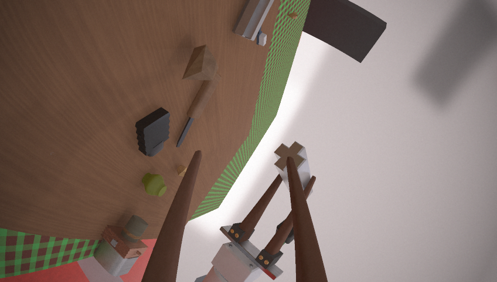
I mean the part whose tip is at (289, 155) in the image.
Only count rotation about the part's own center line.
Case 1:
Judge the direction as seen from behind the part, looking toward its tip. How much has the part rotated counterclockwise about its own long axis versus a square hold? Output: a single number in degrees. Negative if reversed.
5

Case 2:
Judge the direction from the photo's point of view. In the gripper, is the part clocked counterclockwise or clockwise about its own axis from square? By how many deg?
clockwise, 5°

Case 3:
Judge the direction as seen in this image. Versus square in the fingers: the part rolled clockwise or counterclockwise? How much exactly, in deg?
clockwise, 5°

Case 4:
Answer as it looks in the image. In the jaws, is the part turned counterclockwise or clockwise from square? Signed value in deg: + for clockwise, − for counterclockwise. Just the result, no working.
5
